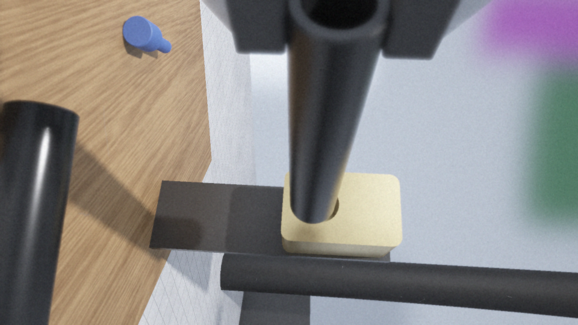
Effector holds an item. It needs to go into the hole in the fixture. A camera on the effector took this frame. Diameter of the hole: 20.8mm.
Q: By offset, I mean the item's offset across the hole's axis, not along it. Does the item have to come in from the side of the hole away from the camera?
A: No
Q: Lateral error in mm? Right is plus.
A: -3.7 mm
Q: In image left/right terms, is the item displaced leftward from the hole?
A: Yes
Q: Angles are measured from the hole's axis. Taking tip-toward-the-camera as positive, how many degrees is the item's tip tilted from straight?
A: 3 degrees
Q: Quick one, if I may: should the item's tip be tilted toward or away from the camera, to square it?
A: Away
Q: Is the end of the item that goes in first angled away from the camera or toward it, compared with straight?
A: toward
